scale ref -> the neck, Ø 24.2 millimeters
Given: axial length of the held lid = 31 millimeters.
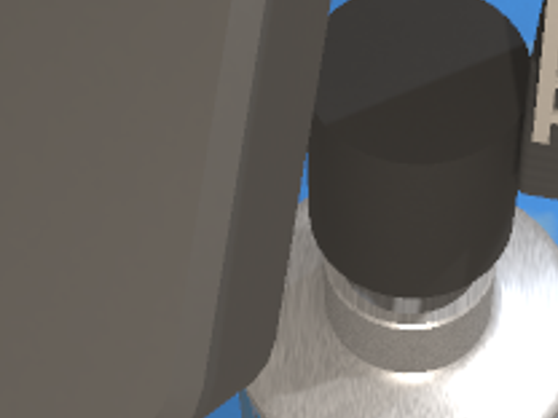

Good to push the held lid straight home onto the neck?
Yes. It's lined up and straight, so guide it straight on.

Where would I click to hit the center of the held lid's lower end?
(411, 210)

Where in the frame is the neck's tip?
(410, 251)

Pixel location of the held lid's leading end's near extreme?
(408, 299)

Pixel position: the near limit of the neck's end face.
(407, 324)

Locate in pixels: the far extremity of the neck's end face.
(412, 182)

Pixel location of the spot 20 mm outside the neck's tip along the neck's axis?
(412, 171)

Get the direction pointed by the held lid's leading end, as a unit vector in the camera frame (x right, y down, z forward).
[0.02, 0.58, 0.81]

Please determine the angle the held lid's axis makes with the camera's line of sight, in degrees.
33

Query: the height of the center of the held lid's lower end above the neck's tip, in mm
10.7

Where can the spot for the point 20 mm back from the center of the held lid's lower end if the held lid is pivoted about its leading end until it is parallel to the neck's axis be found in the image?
(414, 123)

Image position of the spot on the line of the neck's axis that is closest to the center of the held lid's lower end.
(411, 210)

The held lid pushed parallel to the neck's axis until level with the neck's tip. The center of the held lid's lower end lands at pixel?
(409, 252)
